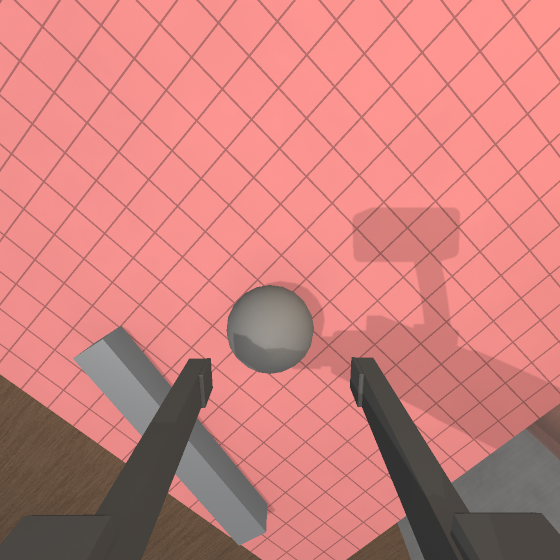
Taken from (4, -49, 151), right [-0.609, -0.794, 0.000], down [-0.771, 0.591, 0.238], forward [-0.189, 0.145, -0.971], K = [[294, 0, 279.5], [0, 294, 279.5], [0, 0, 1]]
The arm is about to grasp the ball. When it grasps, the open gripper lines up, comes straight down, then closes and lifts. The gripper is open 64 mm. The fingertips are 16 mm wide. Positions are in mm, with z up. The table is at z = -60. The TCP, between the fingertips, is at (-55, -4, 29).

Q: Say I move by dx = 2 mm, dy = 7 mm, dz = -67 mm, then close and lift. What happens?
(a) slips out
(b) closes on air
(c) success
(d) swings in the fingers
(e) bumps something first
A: c

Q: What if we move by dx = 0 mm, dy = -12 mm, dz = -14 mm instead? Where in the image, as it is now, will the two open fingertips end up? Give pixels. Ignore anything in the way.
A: (236, 344) and (363, 343)

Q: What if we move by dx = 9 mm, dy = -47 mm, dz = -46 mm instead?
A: (279, 275) and (388, 274)

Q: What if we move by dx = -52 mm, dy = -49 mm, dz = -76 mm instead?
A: (333, 330) and (422, 329)

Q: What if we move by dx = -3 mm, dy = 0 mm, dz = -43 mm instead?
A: (231, 338) and (336, 337)
